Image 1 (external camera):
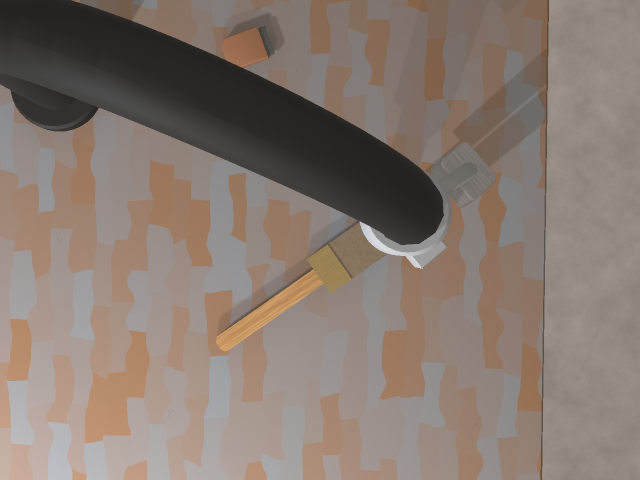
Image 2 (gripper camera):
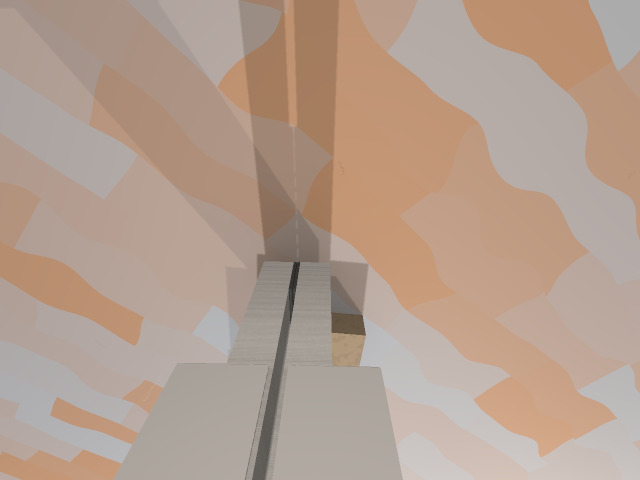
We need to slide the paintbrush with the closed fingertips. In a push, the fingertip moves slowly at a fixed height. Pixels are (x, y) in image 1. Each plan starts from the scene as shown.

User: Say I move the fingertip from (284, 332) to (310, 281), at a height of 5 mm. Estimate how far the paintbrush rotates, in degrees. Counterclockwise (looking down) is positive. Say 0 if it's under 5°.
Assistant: -12

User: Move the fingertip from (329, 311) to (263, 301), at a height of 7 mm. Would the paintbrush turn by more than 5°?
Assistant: Yes.

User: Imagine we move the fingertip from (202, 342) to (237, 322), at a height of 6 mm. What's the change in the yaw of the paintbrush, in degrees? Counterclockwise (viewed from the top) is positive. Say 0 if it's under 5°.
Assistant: 0

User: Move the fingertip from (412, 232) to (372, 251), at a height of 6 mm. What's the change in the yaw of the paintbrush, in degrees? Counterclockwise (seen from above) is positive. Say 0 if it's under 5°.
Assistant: 0

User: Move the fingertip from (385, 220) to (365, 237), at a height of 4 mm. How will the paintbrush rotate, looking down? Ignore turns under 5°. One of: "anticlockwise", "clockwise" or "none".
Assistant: none
